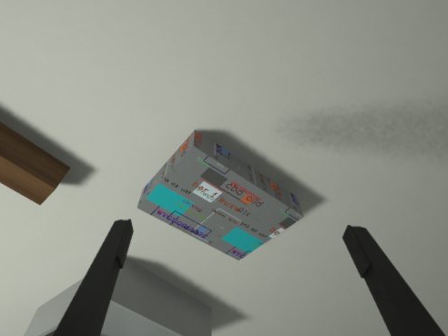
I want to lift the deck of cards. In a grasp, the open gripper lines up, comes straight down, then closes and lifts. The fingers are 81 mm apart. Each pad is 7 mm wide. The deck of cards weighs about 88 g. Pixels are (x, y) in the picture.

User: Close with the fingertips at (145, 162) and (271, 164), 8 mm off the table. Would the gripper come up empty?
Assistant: Yes
